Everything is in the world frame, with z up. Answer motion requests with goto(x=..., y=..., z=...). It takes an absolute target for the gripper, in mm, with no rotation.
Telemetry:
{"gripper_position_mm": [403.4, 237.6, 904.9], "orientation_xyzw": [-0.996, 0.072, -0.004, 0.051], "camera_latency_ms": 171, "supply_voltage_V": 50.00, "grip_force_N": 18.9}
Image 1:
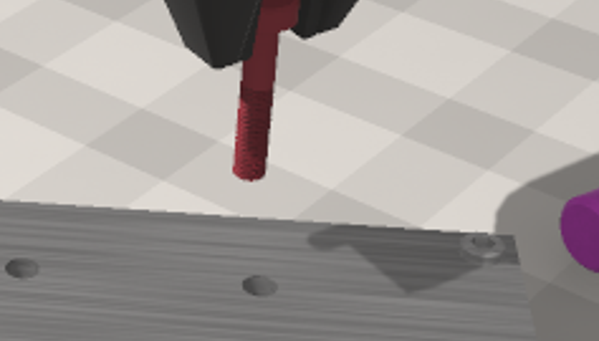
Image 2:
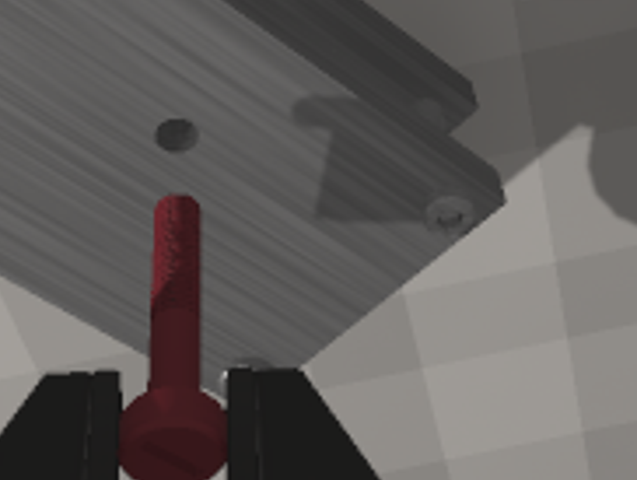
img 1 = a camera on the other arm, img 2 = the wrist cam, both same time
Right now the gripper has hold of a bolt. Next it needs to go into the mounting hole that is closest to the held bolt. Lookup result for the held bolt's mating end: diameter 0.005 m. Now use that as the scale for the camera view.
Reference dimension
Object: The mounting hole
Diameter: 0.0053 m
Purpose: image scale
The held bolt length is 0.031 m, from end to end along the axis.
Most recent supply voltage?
50.00 V
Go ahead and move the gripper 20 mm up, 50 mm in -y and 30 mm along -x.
goto(x=373.4, y=187.6, z=924.9)
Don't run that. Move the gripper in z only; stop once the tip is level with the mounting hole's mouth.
goto(x=403.4, y=237.6, z=887.1)
